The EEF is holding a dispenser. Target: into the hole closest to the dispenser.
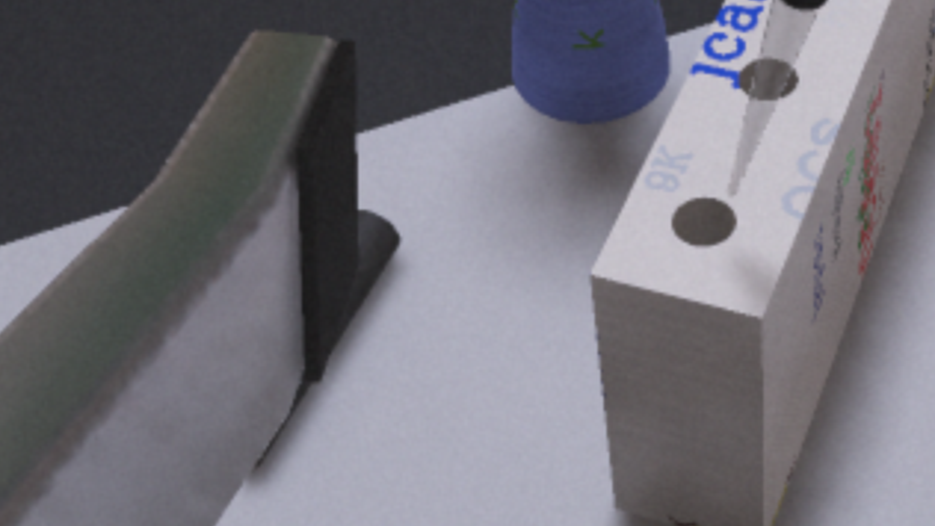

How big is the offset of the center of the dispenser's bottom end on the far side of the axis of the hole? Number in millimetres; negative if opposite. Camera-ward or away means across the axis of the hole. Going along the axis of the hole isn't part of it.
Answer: -4
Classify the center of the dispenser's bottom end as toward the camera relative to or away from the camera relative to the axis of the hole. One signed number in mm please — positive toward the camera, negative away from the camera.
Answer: 4
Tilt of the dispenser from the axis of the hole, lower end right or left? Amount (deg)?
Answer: 13° left
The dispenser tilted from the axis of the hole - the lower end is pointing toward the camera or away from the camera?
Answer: away
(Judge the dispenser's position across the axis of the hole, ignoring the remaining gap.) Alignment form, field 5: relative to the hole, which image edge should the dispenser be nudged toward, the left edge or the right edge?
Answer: Left edge
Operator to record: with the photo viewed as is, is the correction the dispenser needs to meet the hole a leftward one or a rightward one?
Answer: Leftward
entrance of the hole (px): (703, 221)
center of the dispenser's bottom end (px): (730, 193)
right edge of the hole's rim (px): (736, 220)
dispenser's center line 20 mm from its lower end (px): (763, 98)
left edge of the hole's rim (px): (671, 222)
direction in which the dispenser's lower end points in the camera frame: [-0.24, 0.67, 0.71]
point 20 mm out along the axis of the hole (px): (700, 124)
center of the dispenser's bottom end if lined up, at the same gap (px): (701, 172)
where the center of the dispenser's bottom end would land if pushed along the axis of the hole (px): (732, 243)
